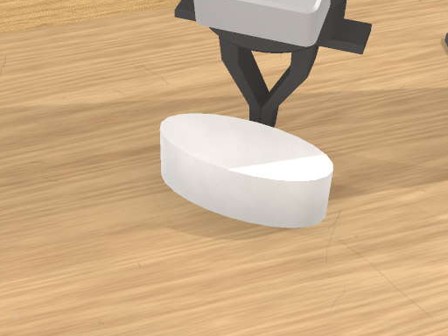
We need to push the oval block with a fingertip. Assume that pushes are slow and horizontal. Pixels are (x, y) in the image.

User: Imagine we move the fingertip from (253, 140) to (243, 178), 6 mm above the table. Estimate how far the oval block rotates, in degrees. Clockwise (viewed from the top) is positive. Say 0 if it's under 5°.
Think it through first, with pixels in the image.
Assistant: In the image, it goes mostly down.
The center of mass is at (242, 169). Projected to the push's height, it's at (241, 185).
The push's line passes through the center of mass.
Pushing down, through the center of mass, slides it with almost no turn.
Answer: 0
